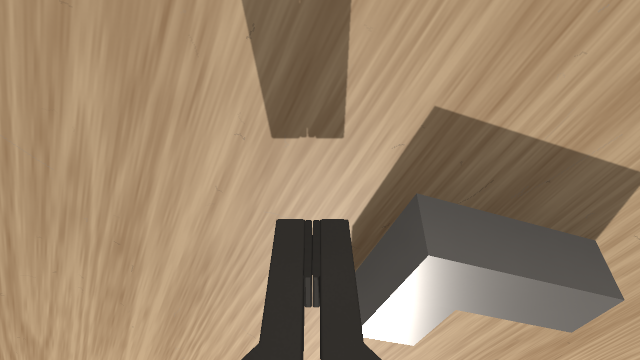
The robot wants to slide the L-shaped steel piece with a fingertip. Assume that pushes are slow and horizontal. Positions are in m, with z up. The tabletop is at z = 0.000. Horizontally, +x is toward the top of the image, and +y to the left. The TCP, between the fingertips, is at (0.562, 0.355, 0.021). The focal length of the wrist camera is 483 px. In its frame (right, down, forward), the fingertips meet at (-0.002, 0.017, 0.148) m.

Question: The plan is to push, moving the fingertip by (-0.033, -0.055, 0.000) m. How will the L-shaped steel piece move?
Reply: It slides along with almost no turn.

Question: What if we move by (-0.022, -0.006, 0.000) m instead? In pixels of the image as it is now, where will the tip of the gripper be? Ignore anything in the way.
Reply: (330, 276)

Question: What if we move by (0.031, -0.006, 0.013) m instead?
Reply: (334, 201)

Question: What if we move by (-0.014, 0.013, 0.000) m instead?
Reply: (274, 261)

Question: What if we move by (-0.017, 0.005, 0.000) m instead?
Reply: (297, 267)
